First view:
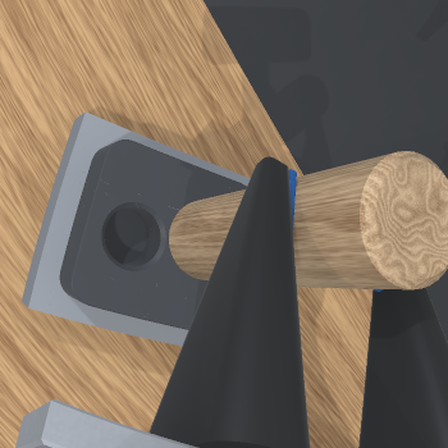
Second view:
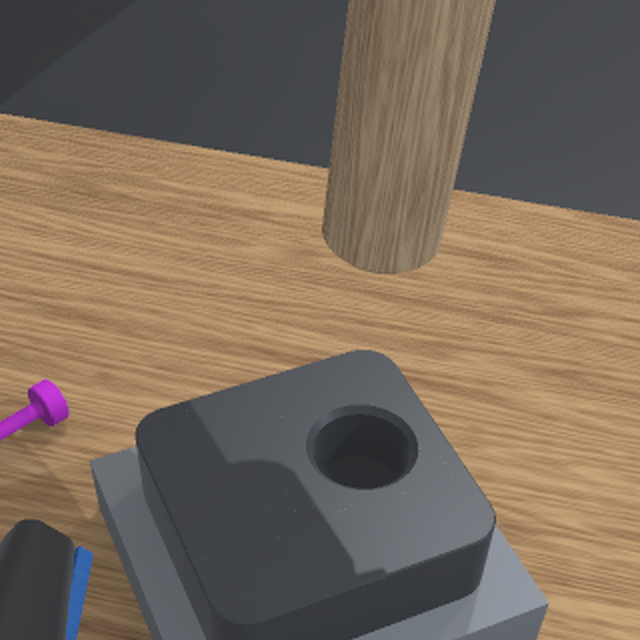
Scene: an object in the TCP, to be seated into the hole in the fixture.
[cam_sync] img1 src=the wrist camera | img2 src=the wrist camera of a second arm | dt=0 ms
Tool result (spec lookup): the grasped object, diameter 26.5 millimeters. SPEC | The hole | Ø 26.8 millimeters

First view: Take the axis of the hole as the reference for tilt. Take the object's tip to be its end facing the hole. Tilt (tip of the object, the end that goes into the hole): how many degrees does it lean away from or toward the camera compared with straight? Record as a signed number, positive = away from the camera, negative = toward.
3°

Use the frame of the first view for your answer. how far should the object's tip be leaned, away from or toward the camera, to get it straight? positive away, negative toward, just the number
-3°

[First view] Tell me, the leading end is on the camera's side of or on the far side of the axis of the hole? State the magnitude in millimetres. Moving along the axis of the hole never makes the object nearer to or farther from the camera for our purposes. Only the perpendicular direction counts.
0.1 mm to the camera's side

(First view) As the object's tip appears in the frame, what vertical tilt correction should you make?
Tip tilted up
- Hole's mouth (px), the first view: [134, 236]
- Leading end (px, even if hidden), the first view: [204, 240]
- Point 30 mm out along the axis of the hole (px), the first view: [159, 238]
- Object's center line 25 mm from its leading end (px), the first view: [238, 237]
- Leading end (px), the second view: [380, 240]
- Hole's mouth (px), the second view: [362, 446]
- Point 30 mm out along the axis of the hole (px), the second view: [369, 367]
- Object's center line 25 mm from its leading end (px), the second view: [397, 144]
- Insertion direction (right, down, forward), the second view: [-0.01, 0.63, 0.78]
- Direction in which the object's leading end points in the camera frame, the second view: [-0.07, 0.62, 0.78]
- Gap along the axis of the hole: 70.1 mm
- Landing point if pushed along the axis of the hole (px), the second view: [362, 446]
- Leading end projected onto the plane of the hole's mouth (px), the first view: [134, 236]

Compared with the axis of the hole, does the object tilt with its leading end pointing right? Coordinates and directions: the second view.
No
